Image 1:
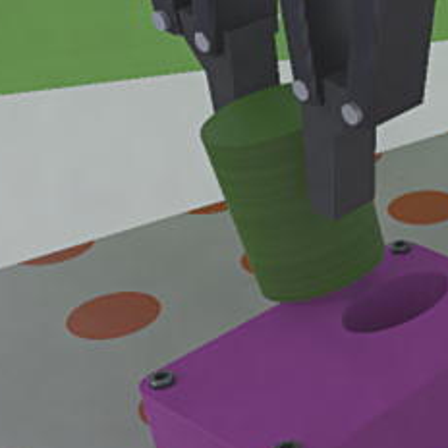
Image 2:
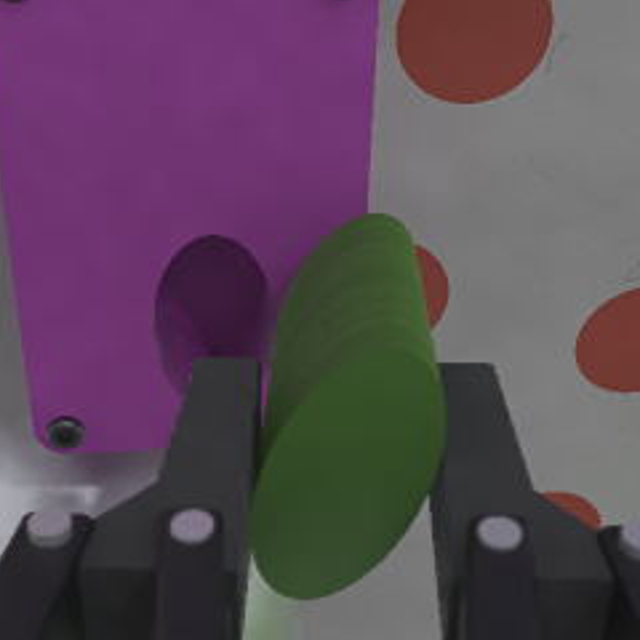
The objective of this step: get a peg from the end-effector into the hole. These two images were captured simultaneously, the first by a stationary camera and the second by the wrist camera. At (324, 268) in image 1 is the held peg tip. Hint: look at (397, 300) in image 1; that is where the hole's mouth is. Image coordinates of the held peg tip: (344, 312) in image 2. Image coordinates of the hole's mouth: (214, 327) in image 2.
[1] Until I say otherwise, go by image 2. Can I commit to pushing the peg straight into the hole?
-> No. Tilt the peg's back end 6° to the right and 15° away from the viewer, pivoting on its leading end. Turn it 24° anticlockwise, as seen from its back end. Move the peg 21.1 mm to the left and 3.9 mm away from the viewer. Then slide it straight in.

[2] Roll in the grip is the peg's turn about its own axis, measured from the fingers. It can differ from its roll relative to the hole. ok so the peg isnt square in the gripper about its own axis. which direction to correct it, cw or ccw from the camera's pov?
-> ccw
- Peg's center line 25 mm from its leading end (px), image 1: (302, 201)
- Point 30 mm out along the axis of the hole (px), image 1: (386, 202)
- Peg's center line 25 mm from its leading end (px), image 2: (344, 377)
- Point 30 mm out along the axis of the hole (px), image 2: (221, 450)
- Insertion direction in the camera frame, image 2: [-0.11, -0.55, 0.83]
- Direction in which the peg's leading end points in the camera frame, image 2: [0.01, -0.33, 0.94]
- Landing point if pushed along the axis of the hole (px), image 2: (339, 291)
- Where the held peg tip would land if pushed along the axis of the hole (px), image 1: (326, 286)
